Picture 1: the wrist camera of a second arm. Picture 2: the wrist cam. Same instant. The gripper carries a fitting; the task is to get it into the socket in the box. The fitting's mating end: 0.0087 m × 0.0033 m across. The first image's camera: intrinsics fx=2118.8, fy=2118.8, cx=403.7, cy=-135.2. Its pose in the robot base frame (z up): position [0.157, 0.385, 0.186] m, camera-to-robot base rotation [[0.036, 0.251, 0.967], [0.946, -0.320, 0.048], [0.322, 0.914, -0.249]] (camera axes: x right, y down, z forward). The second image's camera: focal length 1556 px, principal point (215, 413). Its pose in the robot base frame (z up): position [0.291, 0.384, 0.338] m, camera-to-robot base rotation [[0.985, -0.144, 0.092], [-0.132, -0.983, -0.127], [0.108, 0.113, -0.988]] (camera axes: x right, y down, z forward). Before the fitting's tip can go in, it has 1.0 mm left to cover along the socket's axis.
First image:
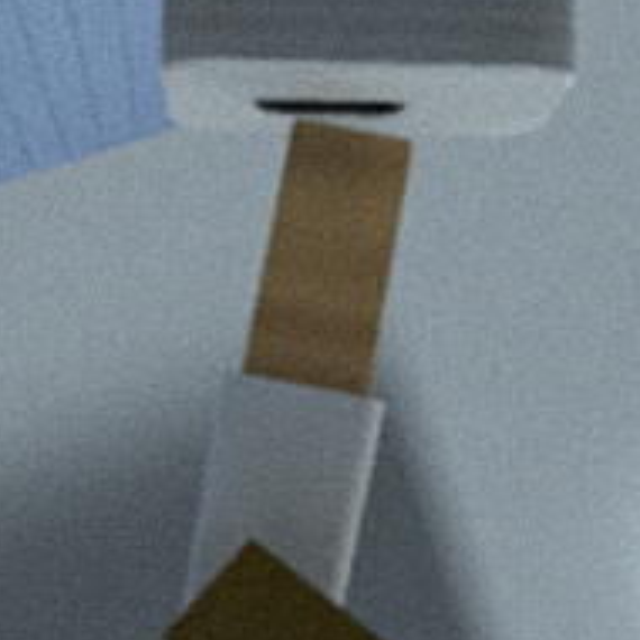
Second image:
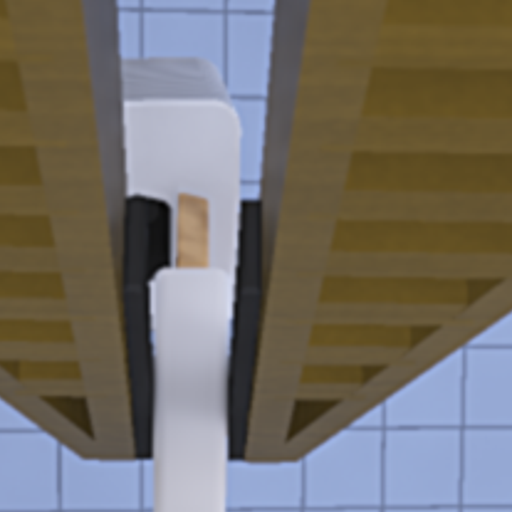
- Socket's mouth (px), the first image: (329, 107)

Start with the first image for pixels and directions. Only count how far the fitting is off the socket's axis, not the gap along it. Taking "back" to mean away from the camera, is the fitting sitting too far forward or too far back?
too far back
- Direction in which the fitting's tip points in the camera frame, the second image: [-0.01, -0.59, 0.81]

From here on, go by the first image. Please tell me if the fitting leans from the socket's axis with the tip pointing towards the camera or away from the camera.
Away

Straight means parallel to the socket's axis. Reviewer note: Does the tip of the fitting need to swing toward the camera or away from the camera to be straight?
The tip needs to swing 5.5° toward the camera.
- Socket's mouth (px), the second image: (148, 239)
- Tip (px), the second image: (193, 225)
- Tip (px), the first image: (352, 134)
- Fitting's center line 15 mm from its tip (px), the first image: (312, 344)

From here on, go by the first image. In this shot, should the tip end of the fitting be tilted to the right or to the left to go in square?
It should be tilted to the left.

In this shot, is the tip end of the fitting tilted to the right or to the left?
It's tilted to the right.
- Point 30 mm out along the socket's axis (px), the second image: (167, 347)
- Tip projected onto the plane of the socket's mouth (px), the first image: (353, 121)
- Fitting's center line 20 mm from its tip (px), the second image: (191, 323)
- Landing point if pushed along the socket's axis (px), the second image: (192, 223)
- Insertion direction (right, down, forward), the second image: [-0.10, -0.44, 0.89]
